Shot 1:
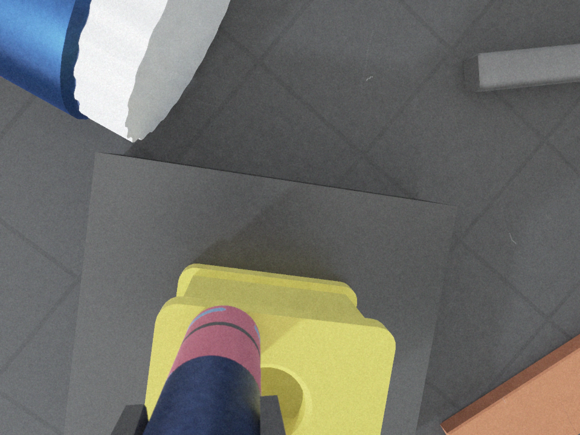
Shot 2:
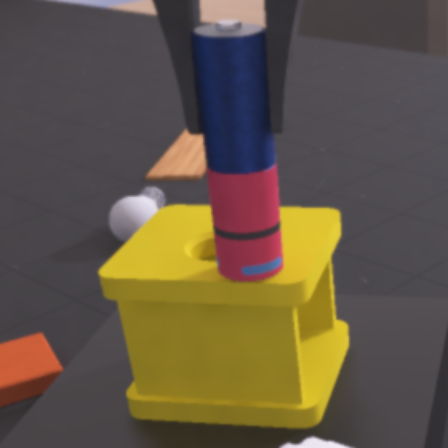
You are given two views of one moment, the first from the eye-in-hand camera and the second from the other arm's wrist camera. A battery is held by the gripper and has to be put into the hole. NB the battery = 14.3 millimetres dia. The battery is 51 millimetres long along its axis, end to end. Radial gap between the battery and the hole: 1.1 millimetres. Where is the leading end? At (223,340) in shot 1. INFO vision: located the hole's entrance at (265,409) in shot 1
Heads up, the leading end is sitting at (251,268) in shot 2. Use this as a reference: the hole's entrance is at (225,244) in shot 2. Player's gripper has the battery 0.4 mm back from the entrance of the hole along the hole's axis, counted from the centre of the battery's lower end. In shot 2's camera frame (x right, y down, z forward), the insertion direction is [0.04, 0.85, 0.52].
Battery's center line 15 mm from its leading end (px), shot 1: (216,375)
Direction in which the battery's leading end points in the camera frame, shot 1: [-0.07, -0.11, 0.99]
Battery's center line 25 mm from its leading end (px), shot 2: (240,157)
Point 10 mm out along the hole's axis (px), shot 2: (219,203)
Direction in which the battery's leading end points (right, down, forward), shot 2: [0.01, 0.86, 0.51]
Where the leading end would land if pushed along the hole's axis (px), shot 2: (251,270)
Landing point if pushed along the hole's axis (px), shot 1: (223,340)
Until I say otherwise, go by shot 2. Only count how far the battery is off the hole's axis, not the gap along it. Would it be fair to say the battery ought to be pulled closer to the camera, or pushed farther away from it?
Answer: pushed
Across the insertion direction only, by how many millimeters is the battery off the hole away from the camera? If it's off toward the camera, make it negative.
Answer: -15.9 mm
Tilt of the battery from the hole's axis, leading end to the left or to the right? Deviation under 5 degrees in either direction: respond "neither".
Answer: neither
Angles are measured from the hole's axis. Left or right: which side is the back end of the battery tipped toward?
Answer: Right
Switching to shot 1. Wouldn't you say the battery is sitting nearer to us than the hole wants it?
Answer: Yes
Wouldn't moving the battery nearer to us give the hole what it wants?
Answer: No
